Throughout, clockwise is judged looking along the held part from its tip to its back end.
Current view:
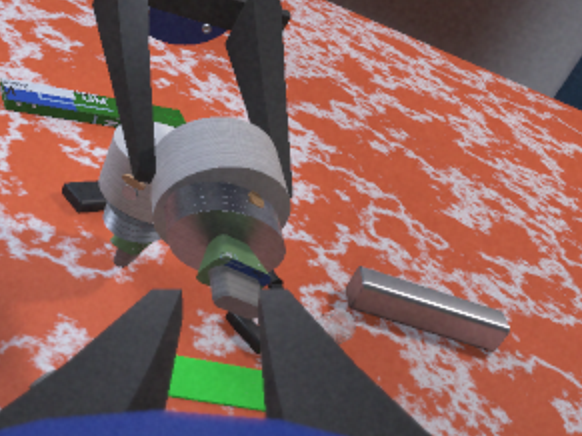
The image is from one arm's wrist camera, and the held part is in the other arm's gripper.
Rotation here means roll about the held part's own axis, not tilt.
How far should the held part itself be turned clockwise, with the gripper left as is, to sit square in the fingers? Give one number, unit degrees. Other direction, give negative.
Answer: -19
